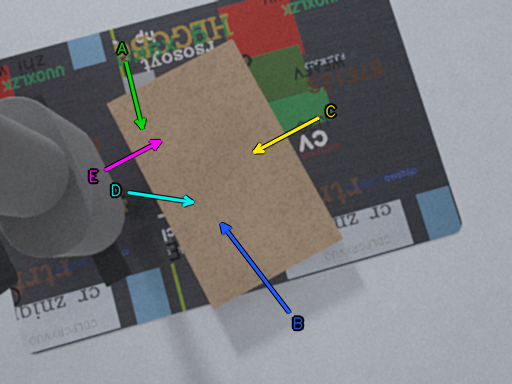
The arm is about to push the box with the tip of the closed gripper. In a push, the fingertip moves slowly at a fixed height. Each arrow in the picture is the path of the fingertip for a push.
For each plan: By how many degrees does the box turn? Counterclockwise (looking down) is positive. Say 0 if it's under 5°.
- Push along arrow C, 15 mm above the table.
0
